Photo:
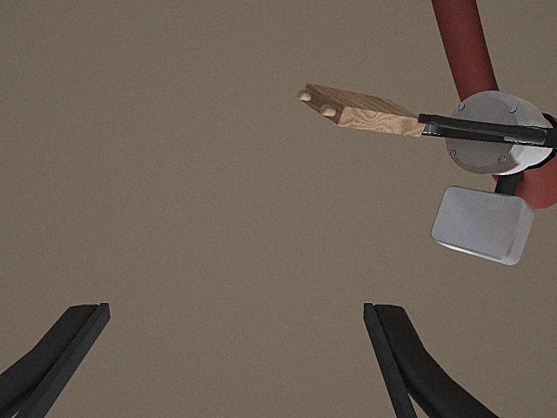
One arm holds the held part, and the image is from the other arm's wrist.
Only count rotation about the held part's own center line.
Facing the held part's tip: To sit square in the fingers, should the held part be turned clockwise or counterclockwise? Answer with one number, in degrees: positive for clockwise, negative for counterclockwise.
-19.6
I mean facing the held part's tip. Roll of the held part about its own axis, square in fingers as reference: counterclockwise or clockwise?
clockwise
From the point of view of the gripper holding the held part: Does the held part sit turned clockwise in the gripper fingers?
no
